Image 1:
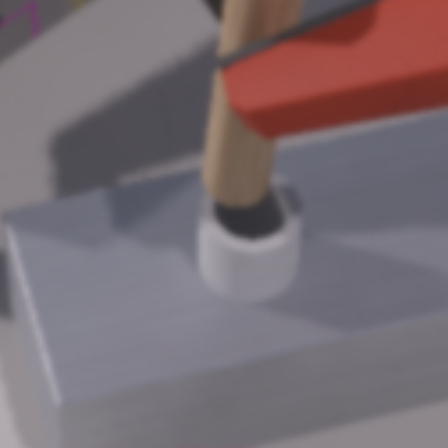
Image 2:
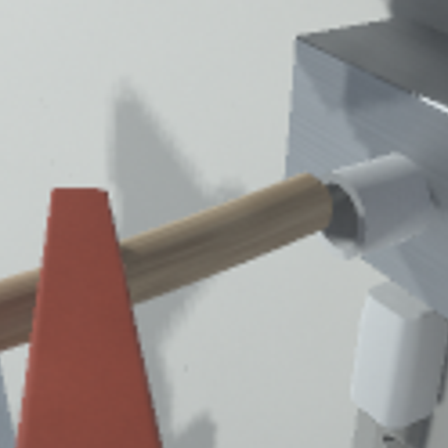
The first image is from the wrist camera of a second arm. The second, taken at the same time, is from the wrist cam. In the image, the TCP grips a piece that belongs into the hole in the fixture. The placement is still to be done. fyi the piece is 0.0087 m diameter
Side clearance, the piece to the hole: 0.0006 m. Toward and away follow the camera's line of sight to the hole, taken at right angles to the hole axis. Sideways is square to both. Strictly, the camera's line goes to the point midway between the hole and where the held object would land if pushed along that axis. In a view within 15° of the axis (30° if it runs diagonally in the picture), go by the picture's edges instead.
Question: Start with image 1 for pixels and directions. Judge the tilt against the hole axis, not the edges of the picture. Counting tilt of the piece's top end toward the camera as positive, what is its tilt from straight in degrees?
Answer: 6°
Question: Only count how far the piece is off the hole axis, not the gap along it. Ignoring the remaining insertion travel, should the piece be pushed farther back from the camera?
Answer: No.
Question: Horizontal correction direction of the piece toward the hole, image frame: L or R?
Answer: R
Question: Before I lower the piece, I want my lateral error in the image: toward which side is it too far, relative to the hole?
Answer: The left.
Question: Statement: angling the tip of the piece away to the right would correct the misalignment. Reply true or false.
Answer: true
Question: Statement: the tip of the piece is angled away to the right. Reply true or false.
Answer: false
